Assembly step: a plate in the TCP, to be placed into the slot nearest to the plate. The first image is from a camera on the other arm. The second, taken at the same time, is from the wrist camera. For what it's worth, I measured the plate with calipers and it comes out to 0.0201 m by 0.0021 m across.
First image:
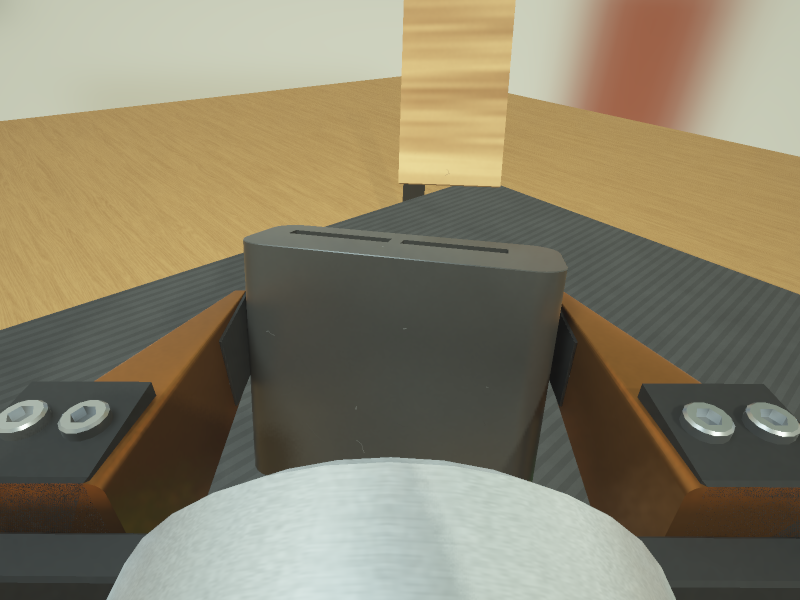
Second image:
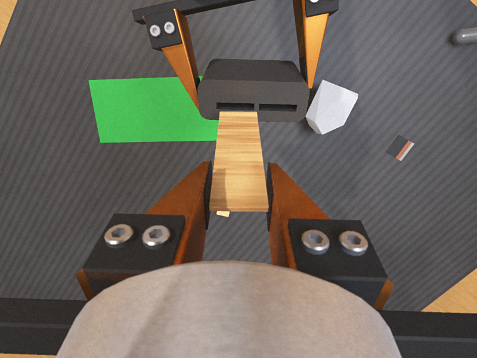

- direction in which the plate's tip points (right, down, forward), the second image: [0.00, -0.61, 0.79]
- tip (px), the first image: (448, 185)
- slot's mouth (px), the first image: (454, 246)
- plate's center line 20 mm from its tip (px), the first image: (454, 76)
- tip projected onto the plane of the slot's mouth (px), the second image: (238, 105)
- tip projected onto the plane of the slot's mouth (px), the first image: (443, 246)

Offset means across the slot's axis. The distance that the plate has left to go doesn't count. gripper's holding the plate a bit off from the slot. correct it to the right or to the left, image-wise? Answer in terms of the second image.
to the left
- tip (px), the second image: (238, 113)

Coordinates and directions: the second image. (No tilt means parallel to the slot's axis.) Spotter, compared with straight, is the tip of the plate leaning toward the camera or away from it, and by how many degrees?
Toward the camera, 3°

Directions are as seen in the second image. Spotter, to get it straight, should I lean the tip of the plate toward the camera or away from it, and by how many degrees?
Away from the camera, 3°
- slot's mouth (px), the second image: (235, 106)
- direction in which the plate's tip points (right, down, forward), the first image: [-0.03, 0.97, 0.26]
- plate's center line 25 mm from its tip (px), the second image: (238, 135)
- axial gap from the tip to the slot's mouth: 12.3 mm
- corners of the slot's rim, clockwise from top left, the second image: (216, 102), (254, 103), (254, 110), (216, 109)

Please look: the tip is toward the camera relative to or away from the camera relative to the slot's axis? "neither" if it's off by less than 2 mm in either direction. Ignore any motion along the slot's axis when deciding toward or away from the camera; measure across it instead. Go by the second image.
neither
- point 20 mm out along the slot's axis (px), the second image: (234, 119)
